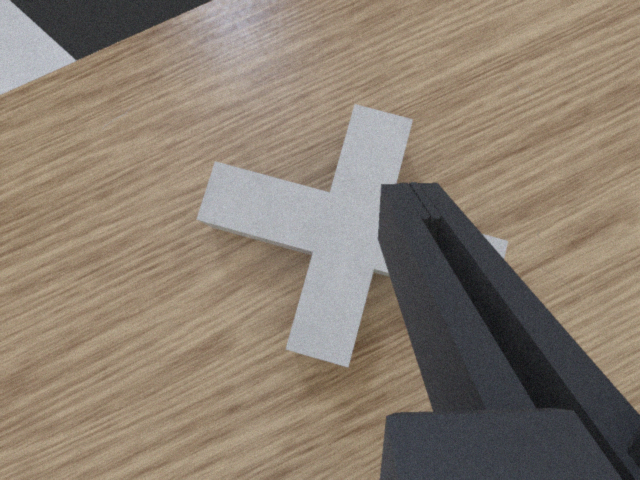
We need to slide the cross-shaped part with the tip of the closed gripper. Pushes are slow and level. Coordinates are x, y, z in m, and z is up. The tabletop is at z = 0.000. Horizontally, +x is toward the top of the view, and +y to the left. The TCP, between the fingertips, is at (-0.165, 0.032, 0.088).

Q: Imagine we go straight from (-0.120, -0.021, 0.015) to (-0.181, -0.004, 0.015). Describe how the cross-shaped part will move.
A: It slides, and turns clockwise by about 25° (seen from above).
